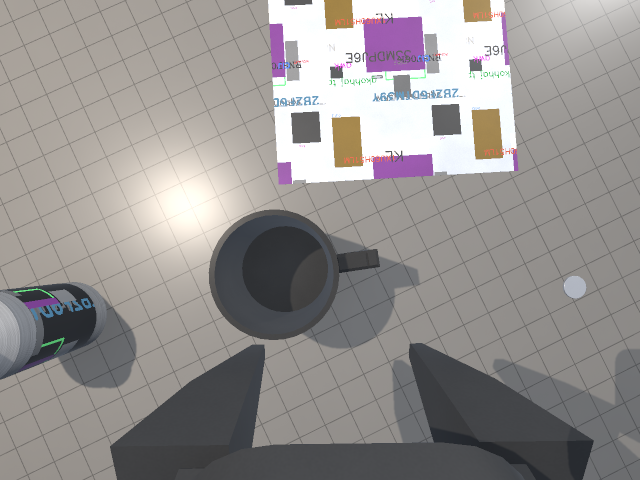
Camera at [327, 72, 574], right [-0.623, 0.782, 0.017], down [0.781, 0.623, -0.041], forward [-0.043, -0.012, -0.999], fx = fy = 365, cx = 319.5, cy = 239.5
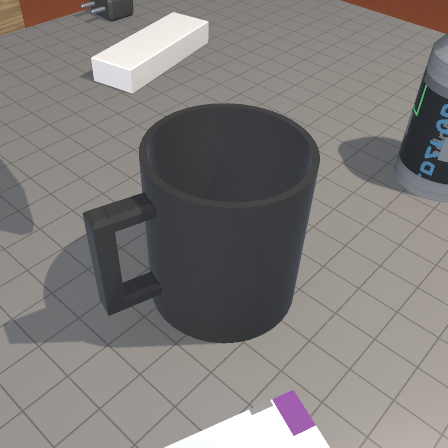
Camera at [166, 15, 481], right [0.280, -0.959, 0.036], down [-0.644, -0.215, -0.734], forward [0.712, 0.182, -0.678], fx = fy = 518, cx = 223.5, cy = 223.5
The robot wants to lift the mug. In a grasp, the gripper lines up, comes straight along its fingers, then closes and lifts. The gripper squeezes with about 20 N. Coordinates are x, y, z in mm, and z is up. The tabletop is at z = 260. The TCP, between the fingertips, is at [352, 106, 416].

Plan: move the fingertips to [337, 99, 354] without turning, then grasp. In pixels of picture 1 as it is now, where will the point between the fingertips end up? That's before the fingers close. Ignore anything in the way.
[337, 296]

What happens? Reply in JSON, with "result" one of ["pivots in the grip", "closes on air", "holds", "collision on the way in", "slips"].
{"result": "closes on air"}

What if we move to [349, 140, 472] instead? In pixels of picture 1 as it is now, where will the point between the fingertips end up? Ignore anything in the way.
[455, 473]

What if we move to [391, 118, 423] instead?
[303, 449]

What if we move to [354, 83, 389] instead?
[296, 309]
